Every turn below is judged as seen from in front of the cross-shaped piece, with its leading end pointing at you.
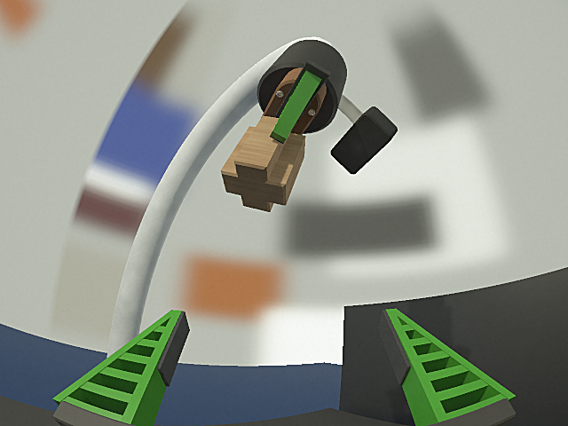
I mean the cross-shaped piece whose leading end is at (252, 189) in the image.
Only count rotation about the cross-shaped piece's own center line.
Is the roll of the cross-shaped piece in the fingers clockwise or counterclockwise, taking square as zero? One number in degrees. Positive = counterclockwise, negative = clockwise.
26
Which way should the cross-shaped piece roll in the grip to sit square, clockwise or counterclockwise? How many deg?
Clockwise, 26°
